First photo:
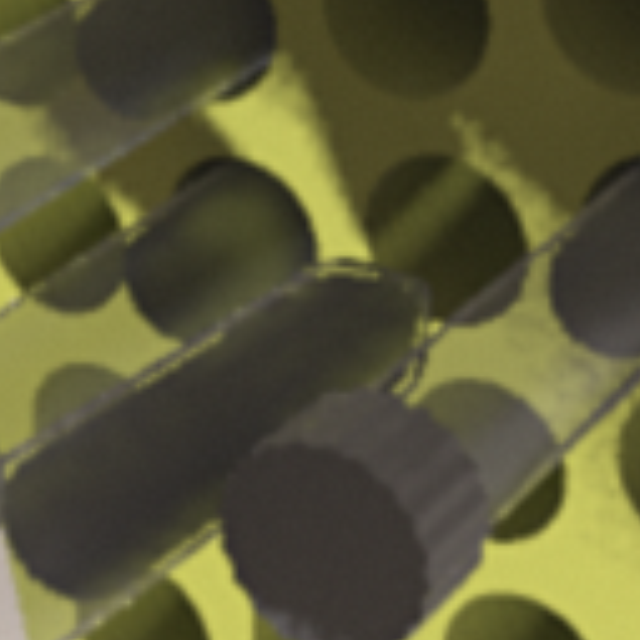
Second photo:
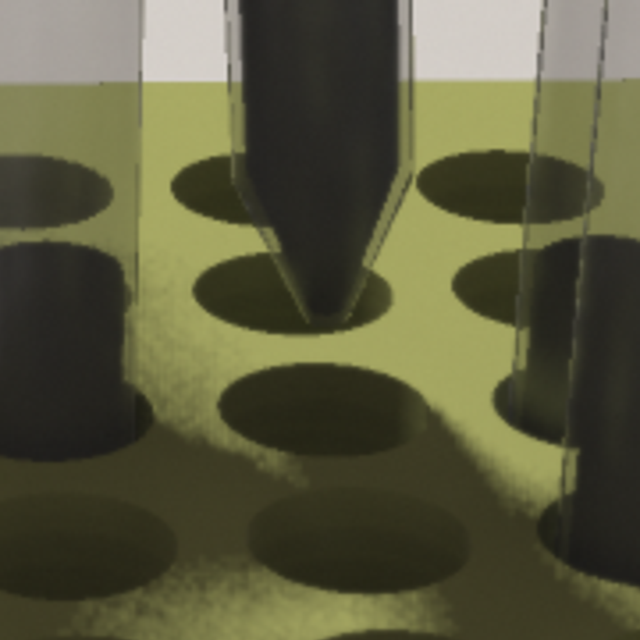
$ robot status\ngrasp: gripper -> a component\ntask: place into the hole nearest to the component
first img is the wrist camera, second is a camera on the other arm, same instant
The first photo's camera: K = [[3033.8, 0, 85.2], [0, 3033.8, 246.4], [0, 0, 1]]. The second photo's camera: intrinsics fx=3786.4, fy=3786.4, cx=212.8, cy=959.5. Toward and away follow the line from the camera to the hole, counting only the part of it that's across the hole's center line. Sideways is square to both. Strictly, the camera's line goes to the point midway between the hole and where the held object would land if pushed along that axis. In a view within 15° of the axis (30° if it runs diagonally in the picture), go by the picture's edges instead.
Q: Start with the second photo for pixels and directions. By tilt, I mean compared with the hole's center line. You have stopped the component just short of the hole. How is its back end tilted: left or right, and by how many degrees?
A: Left, 4°

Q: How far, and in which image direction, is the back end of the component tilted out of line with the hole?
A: 4° to the left

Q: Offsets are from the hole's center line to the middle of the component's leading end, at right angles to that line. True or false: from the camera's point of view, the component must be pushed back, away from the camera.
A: False

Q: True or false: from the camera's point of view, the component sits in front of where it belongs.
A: False

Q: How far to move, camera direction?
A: 2 mm toward the camera.

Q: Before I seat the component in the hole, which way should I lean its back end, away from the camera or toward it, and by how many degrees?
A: Away from the camera, by 6 degrees.

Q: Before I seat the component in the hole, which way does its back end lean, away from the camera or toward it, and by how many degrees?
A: Toward the camera, by 6 degrees.

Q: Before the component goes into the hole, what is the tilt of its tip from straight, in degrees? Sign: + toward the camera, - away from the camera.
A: -6°
